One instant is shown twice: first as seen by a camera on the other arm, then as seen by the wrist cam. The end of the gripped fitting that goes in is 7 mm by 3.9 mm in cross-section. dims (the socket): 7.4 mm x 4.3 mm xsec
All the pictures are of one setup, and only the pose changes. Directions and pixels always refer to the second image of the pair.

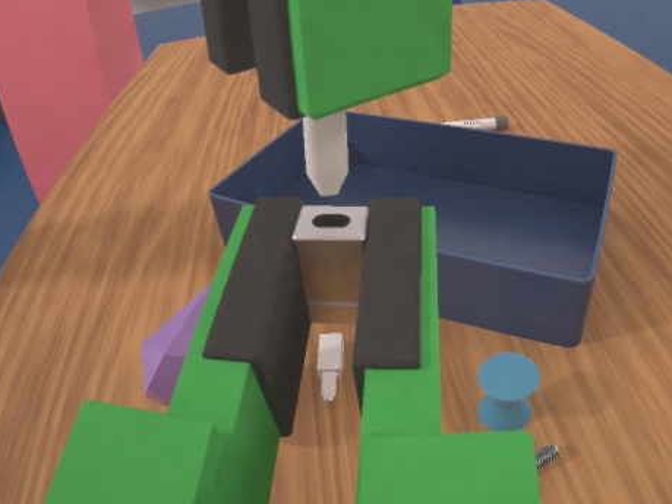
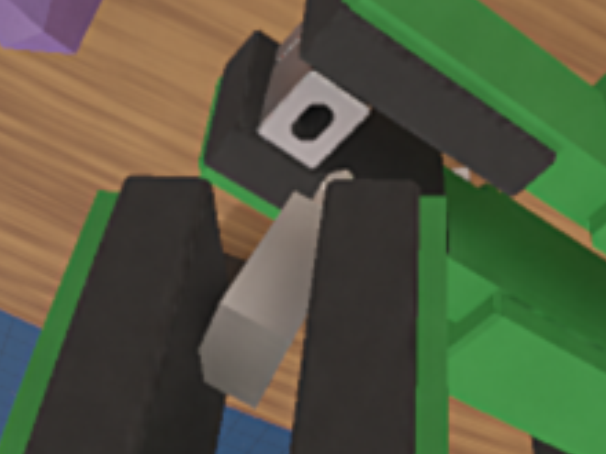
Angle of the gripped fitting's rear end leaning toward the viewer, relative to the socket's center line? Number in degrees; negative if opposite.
7

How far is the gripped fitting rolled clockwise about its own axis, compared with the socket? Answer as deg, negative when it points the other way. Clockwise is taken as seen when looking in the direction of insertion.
-16

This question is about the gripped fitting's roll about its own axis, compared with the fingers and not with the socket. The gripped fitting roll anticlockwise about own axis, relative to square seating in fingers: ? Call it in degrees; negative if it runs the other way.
-25

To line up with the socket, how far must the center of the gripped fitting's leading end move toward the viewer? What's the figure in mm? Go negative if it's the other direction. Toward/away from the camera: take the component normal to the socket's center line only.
1.6
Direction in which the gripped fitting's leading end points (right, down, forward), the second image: [0.21, -0.41, 0.89]

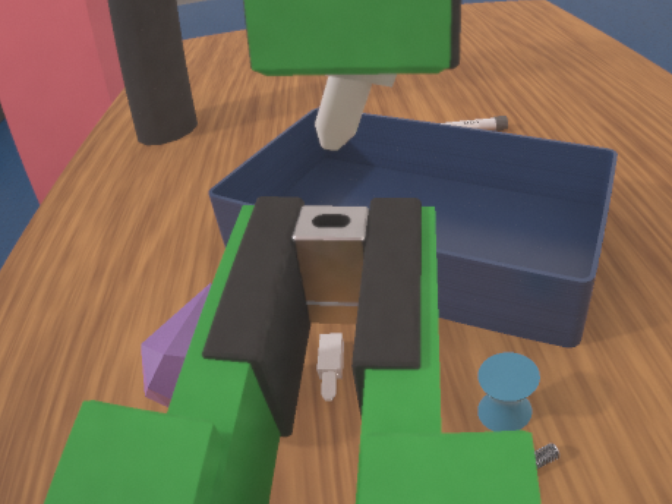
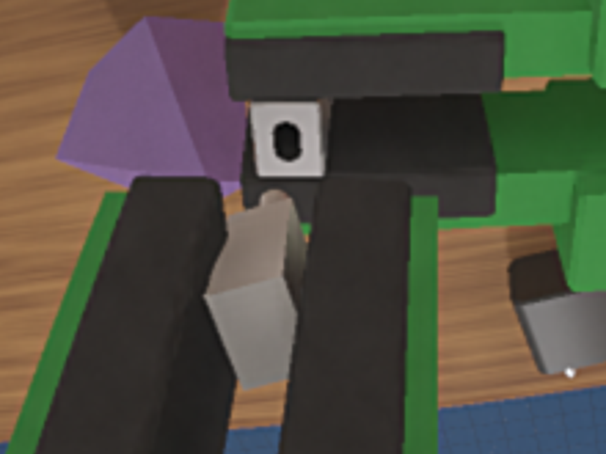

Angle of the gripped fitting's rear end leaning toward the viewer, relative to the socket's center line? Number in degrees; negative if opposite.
20

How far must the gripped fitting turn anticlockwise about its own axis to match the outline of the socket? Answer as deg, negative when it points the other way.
-15

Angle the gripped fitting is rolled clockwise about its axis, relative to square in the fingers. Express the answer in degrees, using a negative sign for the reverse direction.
-16

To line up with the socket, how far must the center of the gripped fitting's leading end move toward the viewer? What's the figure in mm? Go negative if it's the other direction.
-1.5
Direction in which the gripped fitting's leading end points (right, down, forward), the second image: [-0.09, -0.25, 0.97]

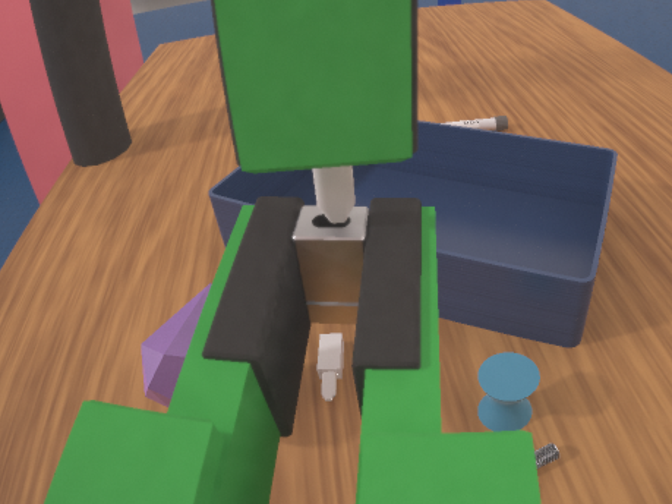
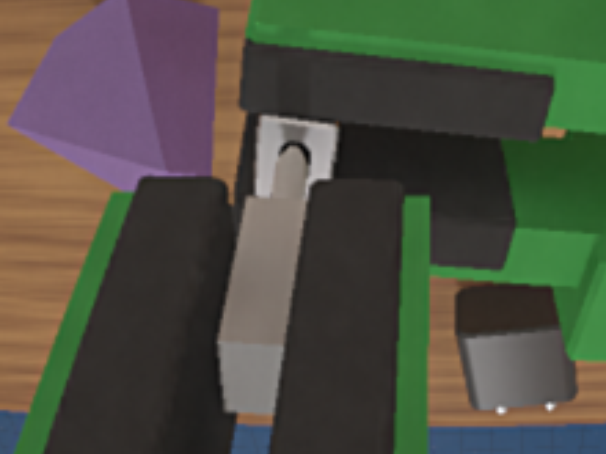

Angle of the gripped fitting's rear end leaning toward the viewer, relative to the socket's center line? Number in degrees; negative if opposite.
0

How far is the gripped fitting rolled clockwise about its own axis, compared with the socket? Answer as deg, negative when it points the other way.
-5

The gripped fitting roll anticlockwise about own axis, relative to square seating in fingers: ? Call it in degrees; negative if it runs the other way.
-4

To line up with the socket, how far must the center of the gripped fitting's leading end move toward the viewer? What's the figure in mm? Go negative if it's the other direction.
-1.3
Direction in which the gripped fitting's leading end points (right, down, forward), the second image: [-0.01, -0.56, 0.83]
